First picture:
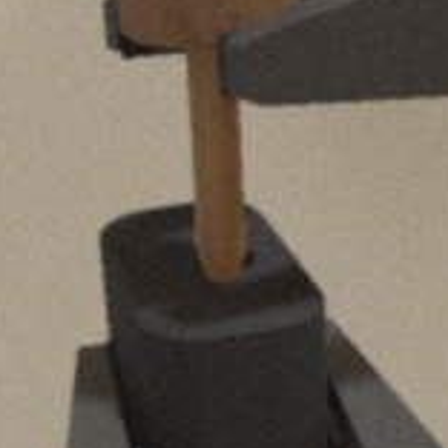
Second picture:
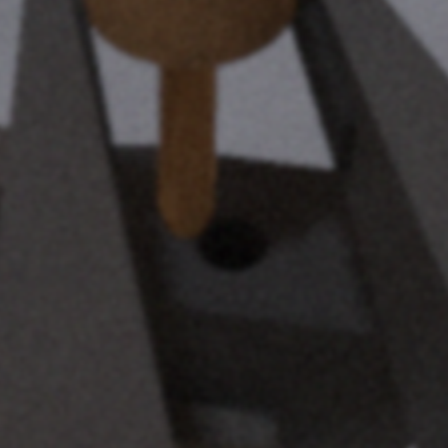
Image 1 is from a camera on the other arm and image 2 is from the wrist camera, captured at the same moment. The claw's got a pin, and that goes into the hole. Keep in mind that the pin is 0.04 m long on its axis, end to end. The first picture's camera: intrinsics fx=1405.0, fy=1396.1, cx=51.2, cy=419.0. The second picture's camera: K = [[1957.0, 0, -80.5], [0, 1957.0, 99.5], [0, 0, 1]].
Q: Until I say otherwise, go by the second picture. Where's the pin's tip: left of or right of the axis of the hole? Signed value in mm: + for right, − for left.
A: -3.8

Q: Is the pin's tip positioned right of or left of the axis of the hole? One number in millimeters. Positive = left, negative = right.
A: 3.8

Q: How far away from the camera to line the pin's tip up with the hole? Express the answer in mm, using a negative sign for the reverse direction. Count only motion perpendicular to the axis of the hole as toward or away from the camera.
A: -1.9

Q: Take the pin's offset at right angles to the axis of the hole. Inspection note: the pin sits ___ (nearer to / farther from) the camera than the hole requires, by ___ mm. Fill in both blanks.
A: Farther from, 1.9 mm

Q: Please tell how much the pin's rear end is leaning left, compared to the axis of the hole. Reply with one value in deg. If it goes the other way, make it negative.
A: 0
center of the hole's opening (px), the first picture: (226, 259)
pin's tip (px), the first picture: (223, 276)
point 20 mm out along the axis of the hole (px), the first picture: (215, 60)
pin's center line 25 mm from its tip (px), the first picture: (209, 16)
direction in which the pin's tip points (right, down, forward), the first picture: [0.11, 0.86, 0.50]
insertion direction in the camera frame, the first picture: [0.11, 0.86, 0.50]
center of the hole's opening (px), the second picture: (232, 244)
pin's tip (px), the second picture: (185, 225)
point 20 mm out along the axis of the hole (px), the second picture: (239, 65)
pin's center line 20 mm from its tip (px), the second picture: (188, 45)
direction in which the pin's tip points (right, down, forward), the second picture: [0.08, 0.73, 0.68]
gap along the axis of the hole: 0.1 mm
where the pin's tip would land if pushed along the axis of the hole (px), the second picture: (185, 226)
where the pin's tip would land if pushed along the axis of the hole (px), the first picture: (223, 277)
